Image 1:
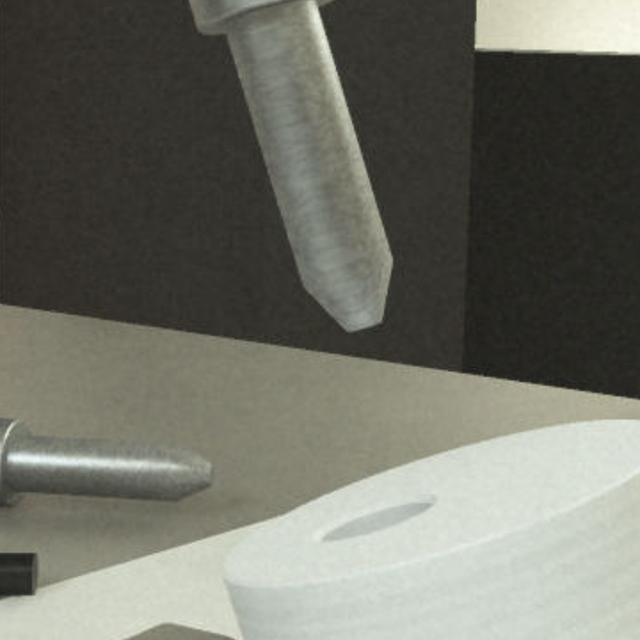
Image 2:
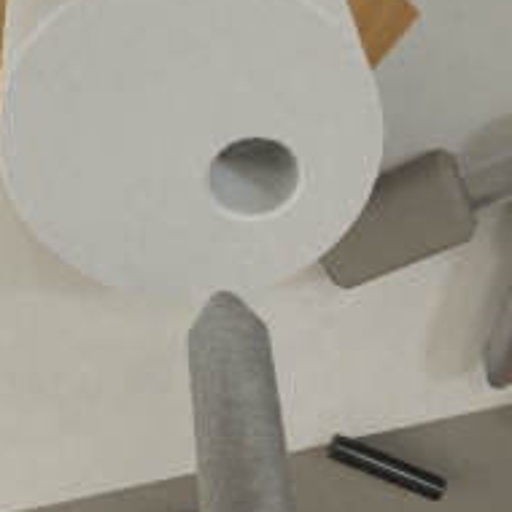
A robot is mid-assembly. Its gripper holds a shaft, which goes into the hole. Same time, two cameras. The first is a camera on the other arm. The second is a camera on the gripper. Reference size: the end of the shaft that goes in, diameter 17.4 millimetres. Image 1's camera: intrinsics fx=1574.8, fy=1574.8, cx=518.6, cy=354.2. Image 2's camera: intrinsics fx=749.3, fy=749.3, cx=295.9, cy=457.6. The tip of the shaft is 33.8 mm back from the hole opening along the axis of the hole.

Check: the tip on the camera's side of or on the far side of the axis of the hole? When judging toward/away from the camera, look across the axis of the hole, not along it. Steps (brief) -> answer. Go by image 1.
Image 1: tip at (364, 326), hole at (375, 517)
Image 2: tip at (223, 301), hole at (254, 181)
Let g be the gap along the axis, d the offset away from image 1's camera, and s the offset to the right in image 1
s ≈ 8.4 mm
In image 1 it looks 34.6 mm out along the axis: 0.98 g + 0.2 d = 34.6
In image 2 it looks -11.2 mm across the axis (right is positive): -0.54 d - 0.84 s = -11.2
Solving: g = 33.7 mm, d = 7.7 mm
Final answer: Far side
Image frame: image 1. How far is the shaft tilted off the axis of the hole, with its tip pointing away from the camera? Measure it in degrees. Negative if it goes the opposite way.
-1
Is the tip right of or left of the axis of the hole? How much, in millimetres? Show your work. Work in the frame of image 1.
Tip at (364, 326), hole at (375, 517)
Gap along the axis ≈ 33.8 mm
Pushed straight in, it lands at (416, 495)
Its miss has a component of 45.2 px right
Scale that way ≈ 5.35 px/mm
Offset = 45.2 / 5.35 = 8.4 mm
Final answer: Right, 8.4 mm
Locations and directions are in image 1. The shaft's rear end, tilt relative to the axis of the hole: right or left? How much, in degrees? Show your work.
Tip at (364, 326)
50 mm back along its center line: (286, 67)
If it were straight, that would be at (285, 67)
The difference has a component of 0.9 px right
At about 5.46 px/mm, that's 0.9 / 5.46 = 0.2 mm
Its rear end leans asin(0.2 / 50) = 0° that way
Final answer: 0°
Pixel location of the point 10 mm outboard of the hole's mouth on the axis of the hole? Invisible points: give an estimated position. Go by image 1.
(359, 466)
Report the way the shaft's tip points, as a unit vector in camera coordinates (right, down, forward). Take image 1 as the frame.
[0.28, 0.95, 0.11]
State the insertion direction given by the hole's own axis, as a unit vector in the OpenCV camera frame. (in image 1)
[0.28, 0.95, 0.13]
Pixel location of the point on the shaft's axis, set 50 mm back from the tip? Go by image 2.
(248, 507)
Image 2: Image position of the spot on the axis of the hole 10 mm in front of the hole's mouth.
(260, 210)
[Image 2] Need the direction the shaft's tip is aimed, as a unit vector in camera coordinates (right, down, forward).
[-0.14, -0.86, 0.49]
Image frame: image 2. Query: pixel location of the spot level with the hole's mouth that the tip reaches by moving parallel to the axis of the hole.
(209, 197)
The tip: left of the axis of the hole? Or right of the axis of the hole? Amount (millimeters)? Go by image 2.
Left, 11.1 mm
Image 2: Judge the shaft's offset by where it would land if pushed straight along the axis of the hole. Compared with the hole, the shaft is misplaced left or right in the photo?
Left
